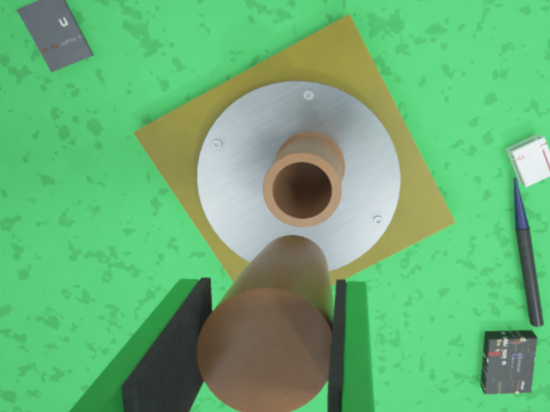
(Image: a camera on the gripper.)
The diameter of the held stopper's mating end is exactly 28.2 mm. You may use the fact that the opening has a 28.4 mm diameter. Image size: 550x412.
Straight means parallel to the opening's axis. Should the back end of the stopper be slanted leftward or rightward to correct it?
It should be slanted rightward.
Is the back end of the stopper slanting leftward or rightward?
It slants leftward.
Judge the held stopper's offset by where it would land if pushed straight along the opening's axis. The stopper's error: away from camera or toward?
Away from the camera.
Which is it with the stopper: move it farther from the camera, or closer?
Move it closer to the camera, 6.8 mm.
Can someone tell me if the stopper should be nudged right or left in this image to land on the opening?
It should be nudged left.
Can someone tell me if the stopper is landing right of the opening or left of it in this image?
It's landing right of it.
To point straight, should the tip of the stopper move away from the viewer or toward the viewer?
toward
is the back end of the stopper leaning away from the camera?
no
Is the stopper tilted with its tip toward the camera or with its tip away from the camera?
It's tilted 5.3° with its tip away from the camera.
